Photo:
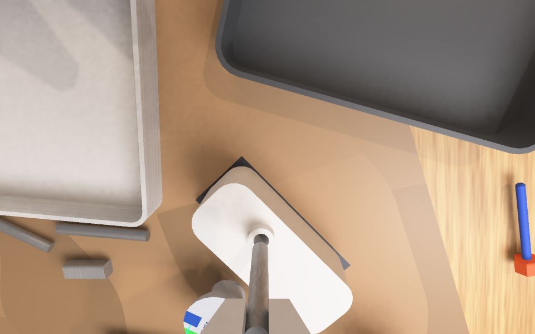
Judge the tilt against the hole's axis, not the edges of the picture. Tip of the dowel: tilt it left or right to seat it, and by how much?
Right by 2°
